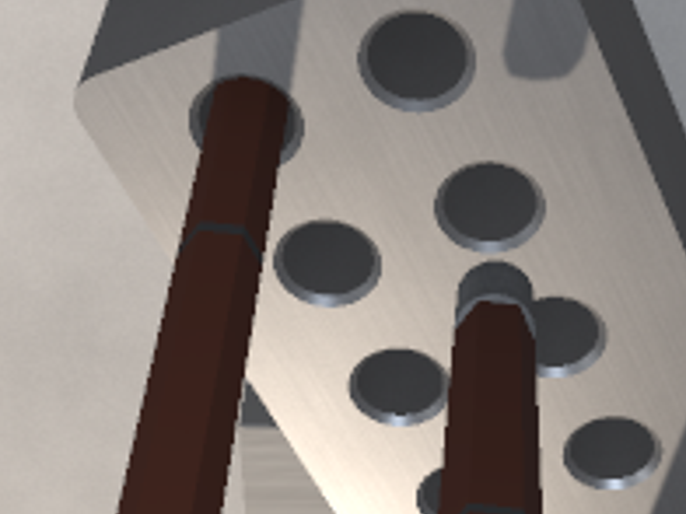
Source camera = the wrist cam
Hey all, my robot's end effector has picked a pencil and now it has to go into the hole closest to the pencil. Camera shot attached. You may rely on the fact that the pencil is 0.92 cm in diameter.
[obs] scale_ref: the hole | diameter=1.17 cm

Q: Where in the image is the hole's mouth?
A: (489, 207)

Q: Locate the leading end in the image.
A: (495, 294)

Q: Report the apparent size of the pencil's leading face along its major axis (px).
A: 60

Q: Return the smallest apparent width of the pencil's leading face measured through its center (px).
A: 57

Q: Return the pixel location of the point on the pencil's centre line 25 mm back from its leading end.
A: (493, 369)

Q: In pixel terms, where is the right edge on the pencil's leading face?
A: (525, 294)

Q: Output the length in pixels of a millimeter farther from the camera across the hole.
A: 6.7

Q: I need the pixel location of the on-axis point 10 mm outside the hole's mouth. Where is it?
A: (490, 255)

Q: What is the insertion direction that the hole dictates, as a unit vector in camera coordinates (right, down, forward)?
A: [0.00, -0.63, 0.78]

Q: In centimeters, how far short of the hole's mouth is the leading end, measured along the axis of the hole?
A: 1.16 cm

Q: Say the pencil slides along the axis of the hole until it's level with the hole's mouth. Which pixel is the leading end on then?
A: (494, 238)

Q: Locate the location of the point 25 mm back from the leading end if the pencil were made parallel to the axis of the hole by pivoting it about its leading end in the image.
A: (497, 433)

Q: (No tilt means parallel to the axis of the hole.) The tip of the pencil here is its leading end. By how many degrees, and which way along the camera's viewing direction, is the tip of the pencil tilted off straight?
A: 18° away from the camera

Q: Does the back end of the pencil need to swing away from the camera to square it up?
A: Yes

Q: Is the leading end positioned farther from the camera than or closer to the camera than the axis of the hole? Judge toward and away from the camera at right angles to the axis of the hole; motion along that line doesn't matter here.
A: Farther

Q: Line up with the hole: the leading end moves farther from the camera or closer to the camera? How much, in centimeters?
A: 0.47 cm closer

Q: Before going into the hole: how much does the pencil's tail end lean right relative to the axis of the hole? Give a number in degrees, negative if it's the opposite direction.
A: -1
